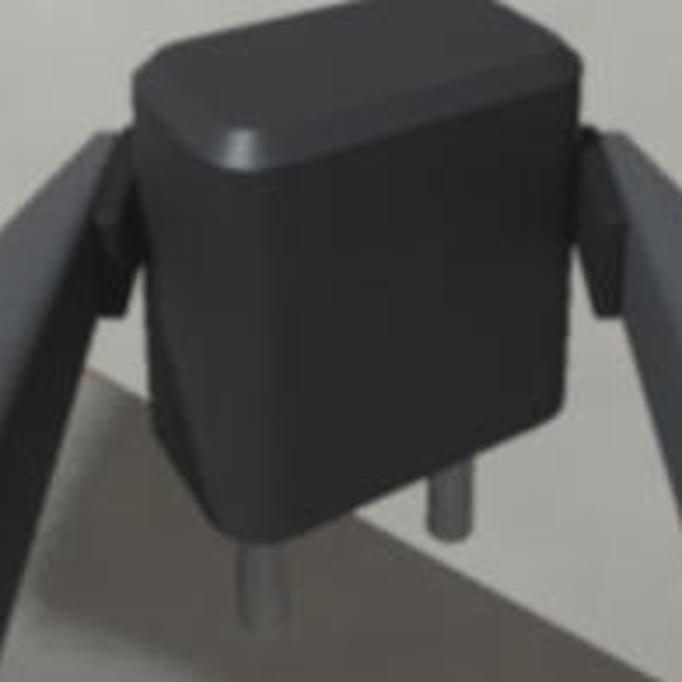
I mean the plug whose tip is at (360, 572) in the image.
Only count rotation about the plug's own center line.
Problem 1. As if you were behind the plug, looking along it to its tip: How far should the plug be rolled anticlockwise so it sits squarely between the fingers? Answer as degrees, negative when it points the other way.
-31
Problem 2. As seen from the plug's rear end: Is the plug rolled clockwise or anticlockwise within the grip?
Anticlockwise
